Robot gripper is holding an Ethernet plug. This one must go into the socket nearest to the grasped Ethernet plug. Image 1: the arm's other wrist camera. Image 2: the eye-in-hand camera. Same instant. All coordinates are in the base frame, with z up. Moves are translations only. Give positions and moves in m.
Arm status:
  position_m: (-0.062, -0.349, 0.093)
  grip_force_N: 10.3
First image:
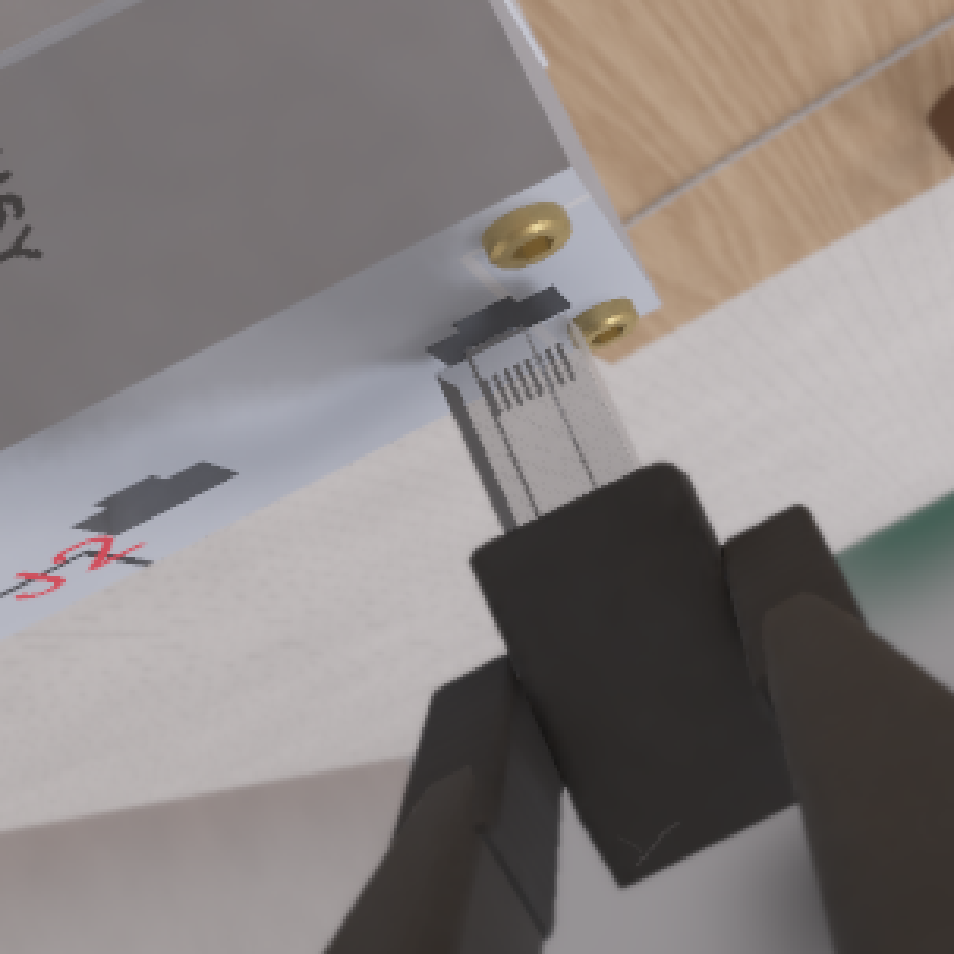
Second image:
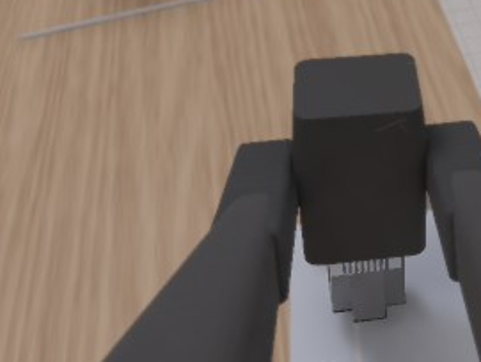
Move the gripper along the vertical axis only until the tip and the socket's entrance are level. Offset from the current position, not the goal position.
(0.000, 0.000, -0.003)
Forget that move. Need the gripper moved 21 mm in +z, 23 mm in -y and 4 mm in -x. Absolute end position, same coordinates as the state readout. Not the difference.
(-0.066, -0.372, 0.114)
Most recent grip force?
10.3 N
